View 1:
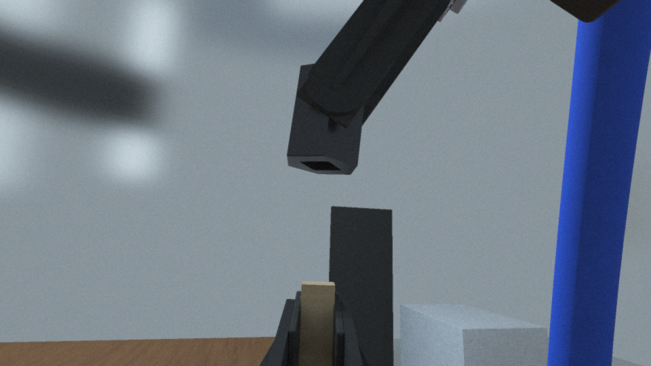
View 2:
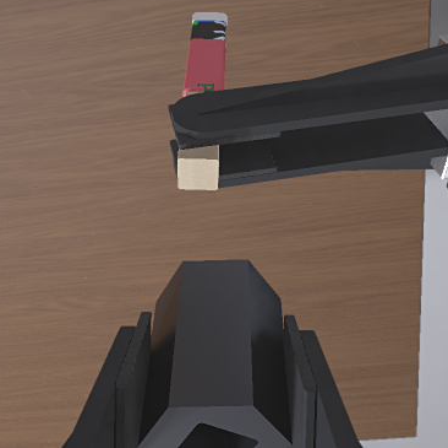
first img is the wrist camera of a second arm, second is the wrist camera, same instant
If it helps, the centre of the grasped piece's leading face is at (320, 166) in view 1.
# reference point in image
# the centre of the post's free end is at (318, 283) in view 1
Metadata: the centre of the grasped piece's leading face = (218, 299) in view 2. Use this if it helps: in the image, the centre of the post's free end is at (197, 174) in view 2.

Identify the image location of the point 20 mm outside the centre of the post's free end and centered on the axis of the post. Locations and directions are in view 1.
(320, 232)
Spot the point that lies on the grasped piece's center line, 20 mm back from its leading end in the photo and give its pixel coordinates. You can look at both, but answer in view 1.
(327, 119)
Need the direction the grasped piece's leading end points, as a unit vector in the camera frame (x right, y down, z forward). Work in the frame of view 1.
[-0.13, 0.97, -0.19]
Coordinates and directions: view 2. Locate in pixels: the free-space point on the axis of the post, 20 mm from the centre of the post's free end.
(194, 221)
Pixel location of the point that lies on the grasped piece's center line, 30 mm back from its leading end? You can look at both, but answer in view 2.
(215, 412)
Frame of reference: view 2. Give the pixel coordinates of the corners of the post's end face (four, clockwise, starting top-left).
(177, 158), (218, 159), (217, 190), (178, 189)
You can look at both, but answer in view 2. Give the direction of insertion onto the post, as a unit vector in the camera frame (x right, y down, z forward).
[0.02, -0.58, 0.81]
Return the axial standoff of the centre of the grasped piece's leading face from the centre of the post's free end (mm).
46 mm
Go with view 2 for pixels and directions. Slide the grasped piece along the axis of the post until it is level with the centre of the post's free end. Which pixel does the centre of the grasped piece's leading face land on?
(222, 177)
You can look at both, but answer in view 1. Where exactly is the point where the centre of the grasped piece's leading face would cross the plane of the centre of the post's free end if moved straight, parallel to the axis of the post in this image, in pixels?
(316, 285)
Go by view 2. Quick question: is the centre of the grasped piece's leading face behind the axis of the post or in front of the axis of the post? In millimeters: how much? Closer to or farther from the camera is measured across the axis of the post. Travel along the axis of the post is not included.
0 mm
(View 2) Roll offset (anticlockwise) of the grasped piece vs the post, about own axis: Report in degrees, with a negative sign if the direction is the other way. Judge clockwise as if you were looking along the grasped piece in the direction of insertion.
-26.1
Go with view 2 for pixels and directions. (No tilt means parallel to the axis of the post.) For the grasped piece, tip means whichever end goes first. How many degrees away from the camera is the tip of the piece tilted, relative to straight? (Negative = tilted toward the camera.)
5.2°
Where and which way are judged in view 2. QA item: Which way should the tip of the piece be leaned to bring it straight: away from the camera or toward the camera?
The tip should be leaned 5.2° toward the camera.
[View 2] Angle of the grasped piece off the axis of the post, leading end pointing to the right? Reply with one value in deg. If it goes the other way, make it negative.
-0.2
